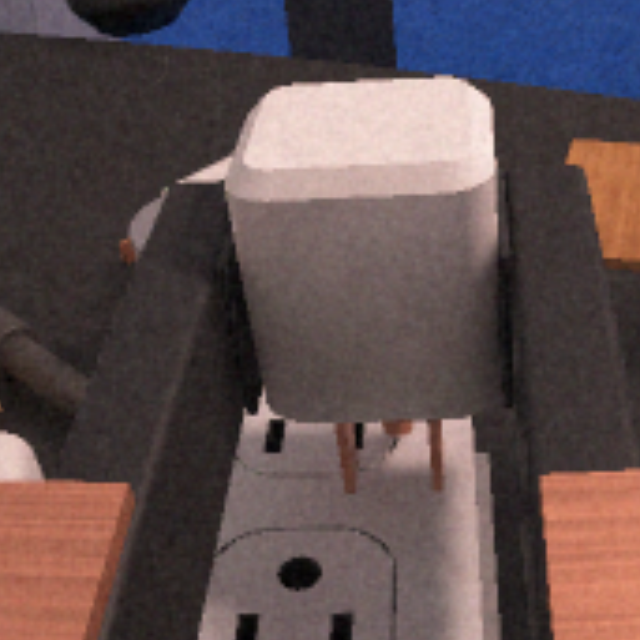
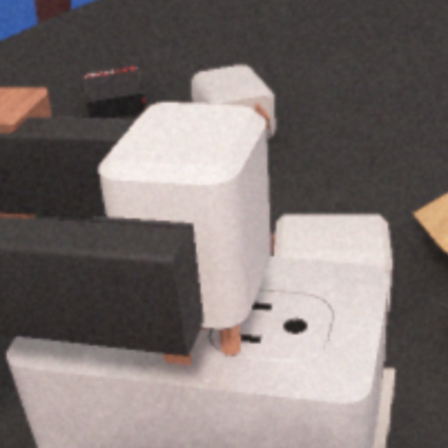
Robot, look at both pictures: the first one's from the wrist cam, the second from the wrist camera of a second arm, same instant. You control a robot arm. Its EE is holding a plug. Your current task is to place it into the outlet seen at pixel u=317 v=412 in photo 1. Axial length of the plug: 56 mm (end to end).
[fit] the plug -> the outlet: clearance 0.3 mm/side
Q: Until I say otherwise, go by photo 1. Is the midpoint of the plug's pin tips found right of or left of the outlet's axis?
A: Right
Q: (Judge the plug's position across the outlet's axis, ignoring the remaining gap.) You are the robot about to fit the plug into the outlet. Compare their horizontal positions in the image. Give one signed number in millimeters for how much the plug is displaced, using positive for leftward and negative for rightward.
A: -11.3 mm
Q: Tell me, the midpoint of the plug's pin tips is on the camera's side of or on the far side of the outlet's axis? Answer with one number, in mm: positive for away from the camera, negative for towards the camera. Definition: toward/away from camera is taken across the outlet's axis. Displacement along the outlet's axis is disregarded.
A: -14.5
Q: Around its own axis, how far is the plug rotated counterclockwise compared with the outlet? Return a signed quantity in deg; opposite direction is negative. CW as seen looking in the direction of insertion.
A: -1
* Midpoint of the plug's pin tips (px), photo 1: (397, 455)
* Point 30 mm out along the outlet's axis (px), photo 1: (292, 257)
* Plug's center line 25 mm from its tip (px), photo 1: (382, 322)
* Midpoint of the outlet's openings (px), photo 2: (271, 323)
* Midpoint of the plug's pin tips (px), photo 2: (207, 347)
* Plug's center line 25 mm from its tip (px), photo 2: (196, 259)
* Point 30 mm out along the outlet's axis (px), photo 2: (266, 219)
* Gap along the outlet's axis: 2.1 mm
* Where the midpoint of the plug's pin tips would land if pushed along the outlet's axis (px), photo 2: (207, 354)
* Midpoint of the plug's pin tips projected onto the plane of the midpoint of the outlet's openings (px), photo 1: (398, 464)
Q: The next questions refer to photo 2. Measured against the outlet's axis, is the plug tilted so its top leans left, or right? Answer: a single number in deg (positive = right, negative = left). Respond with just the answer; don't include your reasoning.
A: 0
